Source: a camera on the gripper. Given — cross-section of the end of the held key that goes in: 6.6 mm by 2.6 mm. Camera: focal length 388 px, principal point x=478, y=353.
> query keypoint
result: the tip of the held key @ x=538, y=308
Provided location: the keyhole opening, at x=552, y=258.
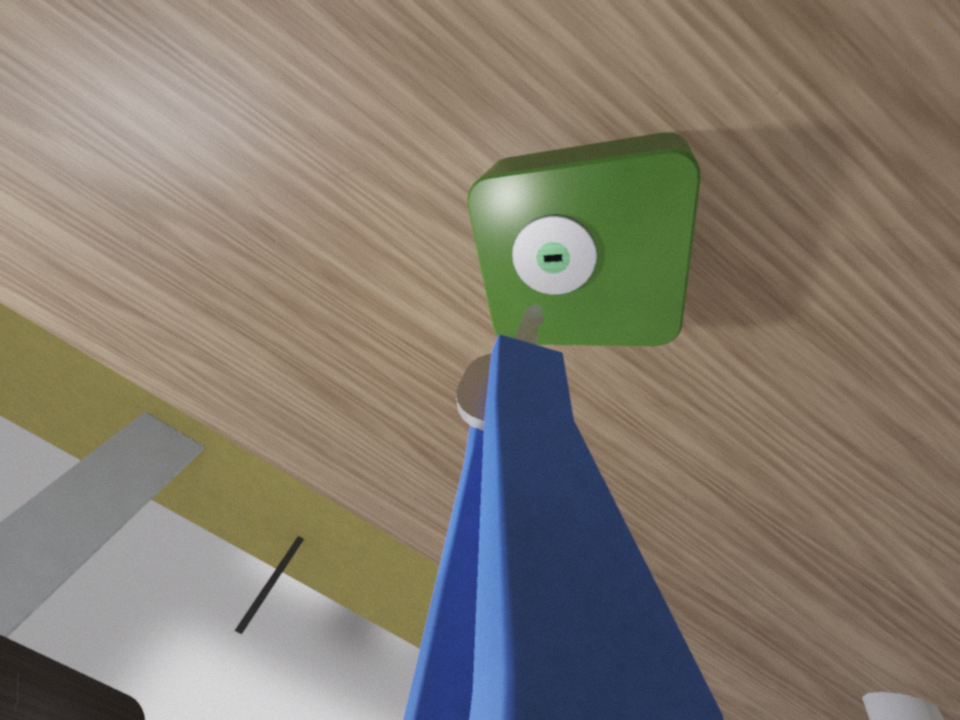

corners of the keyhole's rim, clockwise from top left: x=543, y=254, x=562, y=253, x=562, y=261, x=543, y=262
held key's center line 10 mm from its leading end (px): x=531, y=326

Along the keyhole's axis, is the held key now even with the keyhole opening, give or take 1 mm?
no
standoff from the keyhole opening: 28.8 mm
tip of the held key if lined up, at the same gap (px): x=539, y=296
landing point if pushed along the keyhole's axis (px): x=551, y=269

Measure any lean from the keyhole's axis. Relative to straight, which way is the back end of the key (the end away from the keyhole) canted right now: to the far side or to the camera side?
Far side

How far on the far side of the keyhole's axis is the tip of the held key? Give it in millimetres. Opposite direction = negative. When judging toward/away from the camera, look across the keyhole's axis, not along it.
4.5

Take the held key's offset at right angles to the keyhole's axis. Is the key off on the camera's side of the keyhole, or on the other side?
the other side

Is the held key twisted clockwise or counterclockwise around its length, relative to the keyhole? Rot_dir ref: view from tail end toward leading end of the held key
clockwise

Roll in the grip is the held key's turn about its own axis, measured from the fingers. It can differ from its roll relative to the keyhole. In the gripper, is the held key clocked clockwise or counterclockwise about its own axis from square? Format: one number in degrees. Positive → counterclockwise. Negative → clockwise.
17

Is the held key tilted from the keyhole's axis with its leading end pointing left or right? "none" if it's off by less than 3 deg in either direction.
none
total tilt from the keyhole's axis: 3 deg
